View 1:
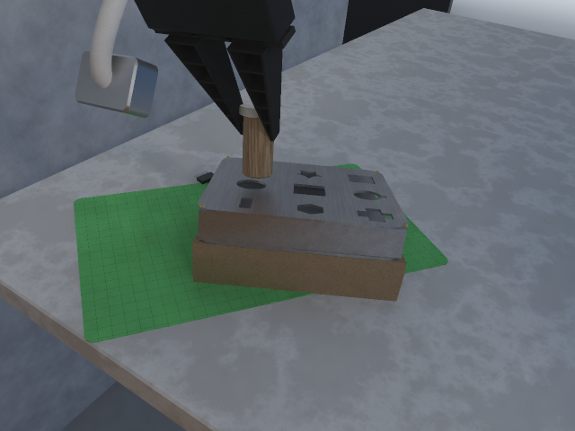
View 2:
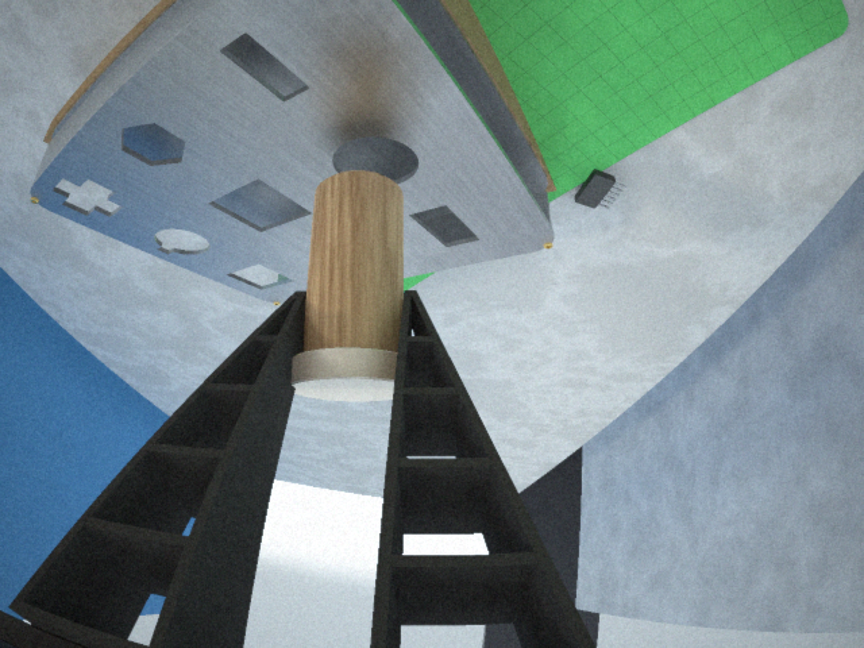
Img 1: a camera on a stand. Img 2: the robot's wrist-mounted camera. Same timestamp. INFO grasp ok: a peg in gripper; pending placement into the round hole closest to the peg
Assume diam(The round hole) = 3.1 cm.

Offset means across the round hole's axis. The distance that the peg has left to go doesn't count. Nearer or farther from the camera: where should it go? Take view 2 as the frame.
nearer

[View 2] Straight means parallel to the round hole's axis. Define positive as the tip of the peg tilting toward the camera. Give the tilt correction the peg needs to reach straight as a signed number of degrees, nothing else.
2

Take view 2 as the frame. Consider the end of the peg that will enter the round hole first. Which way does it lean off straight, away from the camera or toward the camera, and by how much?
Away from the camera, 2°

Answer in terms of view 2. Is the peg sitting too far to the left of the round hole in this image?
Yes
